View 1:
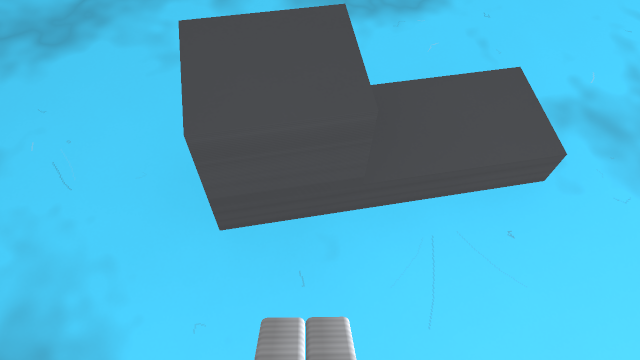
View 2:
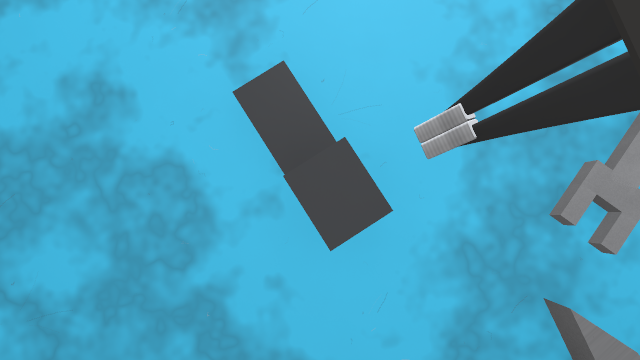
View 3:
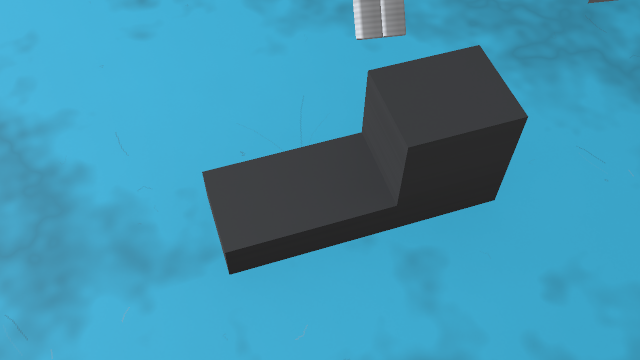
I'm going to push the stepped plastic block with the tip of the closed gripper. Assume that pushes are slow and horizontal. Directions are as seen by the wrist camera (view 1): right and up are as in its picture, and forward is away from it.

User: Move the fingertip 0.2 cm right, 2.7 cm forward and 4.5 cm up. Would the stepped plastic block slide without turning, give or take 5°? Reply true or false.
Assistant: false
